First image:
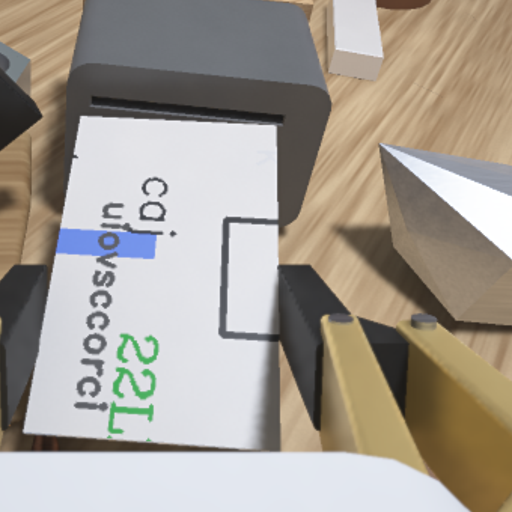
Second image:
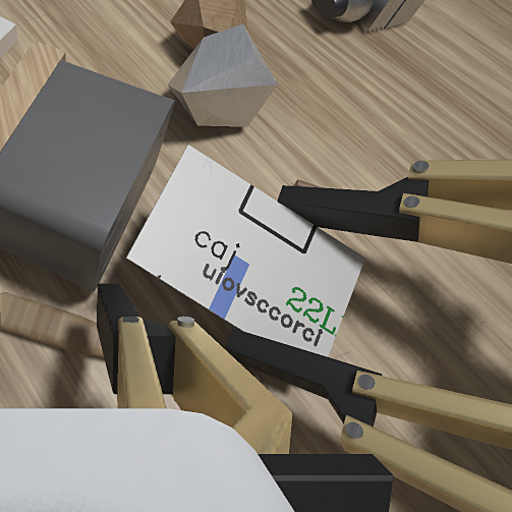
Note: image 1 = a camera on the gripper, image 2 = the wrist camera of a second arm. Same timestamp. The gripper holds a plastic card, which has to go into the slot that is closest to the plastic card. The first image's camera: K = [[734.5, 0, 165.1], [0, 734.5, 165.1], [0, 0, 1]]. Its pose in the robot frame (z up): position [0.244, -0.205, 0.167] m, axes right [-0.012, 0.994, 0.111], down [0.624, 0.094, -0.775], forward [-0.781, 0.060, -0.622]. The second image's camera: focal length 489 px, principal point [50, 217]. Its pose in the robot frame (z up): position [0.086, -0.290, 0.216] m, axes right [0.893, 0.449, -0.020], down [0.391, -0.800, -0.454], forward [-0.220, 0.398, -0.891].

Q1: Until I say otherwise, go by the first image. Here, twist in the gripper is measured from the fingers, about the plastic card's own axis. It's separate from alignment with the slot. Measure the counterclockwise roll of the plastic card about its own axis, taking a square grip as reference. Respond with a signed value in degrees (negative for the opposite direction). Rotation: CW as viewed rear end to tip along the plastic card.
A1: +1
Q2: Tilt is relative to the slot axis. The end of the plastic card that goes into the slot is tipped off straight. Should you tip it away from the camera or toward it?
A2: away
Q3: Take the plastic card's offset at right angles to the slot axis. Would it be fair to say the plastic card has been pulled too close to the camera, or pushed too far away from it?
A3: pulled
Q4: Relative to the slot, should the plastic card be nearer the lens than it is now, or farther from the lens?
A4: Farther
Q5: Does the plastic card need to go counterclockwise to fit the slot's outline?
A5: No
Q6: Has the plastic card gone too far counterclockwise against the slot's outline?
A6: Yes
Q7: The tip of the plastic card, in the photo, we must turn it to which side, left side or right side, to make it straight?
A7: left
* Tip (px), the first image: [177, 121]
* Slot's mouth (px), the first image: [187, 110]
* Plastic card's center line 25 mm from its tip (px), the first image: [171, 197]
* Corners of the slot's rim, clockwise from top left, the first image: [91, 97], [284, 116], [282, 124], [91, 105]
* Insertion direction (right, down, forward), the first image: [0.01, -0.62, 0.78]
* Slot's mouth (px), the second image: [135, 186]
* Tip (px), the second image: [158, 199]
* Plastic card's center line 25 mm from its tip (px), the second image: [212, 233]
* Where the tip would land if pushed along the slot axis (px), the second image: [133, 188]
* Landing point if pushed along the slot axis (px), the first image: [177, 100]
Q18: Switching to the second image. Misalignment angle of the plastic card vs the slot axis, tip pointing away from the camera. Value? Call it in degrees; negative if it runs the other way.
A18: -13
